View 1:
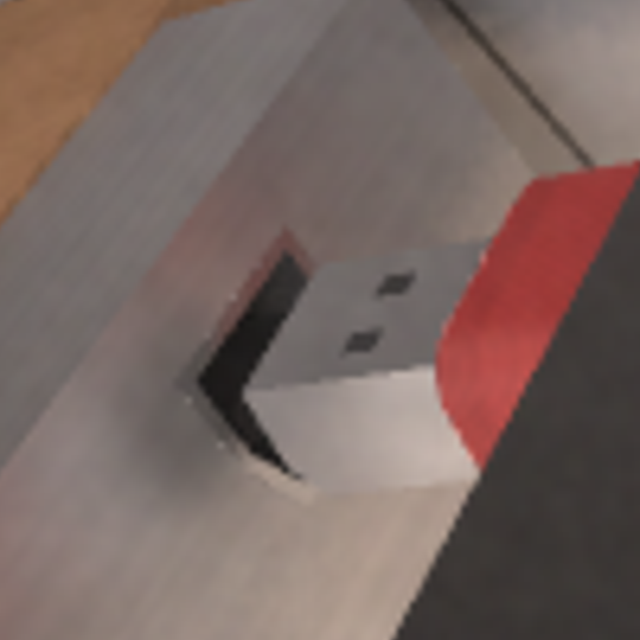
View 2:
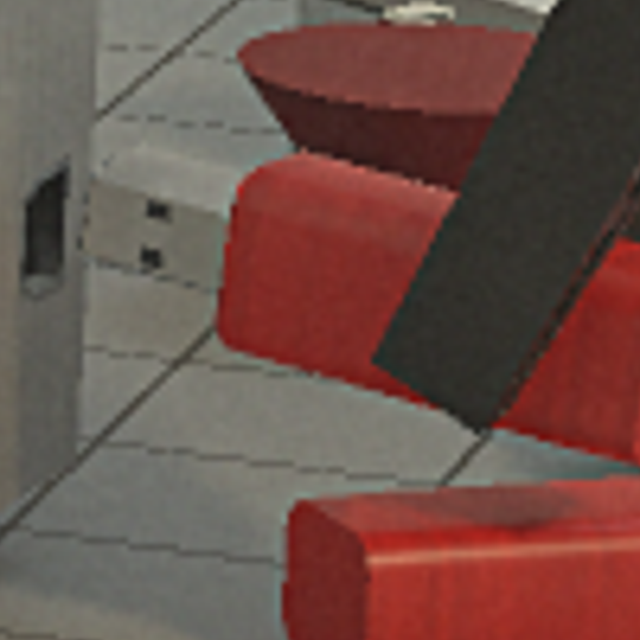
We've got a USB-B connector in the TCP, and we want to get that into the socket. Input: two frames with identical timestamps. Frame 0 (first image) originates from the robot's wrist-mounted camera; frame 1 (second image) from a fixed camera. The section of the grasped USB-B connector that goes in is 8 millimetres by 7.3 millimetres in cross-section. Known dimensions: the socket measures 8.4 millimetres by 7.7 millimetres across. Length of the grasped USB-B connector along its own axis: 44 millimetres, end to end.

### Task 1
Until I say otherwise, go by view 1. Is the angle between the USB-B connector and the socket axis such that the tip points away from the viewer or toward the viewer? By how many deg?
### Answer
Toward, 9°

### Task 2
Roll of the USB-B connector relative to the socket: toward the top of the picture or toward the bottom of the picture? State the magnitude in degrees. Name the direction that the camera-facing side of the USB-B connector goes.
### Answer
Up, 1°

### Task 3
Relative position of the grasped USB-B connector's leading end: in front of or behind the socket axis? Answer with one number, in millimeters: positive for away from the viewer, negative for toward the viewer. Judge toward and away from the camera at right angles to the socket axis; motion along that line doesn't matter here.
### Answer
-2.6

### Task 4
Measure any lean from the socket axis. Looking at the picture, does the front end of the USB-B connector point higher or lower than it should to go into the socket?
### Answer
higher
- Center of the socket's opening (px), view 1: [287, 375]
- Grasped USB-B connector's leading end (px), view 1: [314, 389]
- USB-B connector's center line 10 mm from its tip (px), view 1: [496, 365]
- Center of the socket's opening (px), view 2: [43, 233]
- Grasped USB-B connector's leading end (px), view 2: [108, 205]
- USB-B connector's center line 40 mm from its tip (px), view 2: [624, 351]
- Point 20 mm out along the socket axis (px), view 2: [312, 274]
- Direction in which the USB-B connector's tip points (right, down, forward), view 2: [-0.75, -0.22, 0.62]
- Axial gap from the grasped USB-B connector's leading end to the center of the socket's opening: 4.4 mm
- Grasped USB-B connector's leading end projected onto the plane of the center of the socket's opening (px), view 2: [50, 196]
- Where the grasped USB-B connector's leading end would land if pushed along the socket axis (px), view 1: [249, 402]

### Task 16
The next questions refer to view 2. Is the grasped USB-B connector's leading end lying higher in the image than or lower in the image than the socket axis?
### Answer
Higher

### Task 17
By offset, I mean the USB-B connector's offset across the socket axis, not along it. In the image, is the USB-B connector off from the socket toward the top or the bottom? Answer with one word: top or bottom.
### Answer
top
